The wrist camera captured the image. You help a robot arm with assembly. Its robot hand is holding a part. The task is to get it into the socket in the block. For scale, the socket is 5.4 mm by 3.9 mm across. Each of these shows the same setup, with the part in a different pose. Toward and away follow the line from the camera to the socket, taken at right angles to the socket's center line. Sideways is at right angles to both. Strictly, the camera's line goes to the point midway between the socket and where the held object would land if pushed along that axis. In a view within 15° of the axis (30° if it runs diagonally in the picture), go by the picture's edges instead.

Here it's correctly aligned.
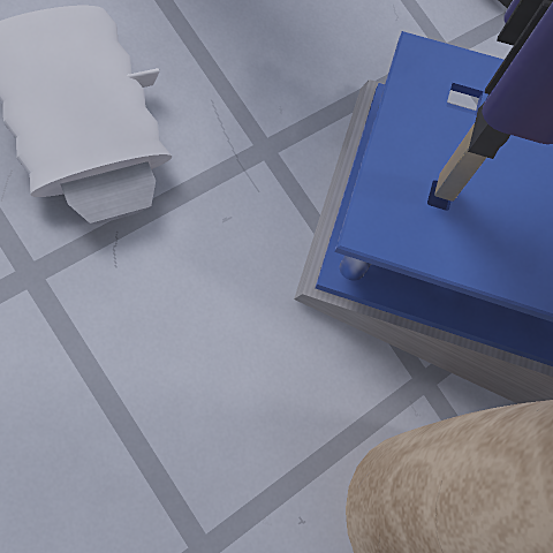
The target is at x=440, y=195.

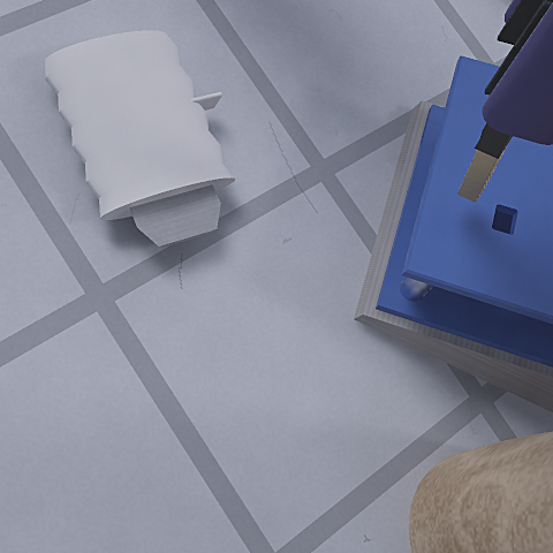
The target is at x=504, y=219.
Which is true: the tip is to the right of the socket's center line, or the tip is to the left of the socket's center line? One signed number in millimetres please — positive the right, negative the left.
-7.6
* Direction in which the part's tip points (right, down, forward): [0.15, 0.39, 0.91]
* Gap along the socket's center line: 6.5 mm
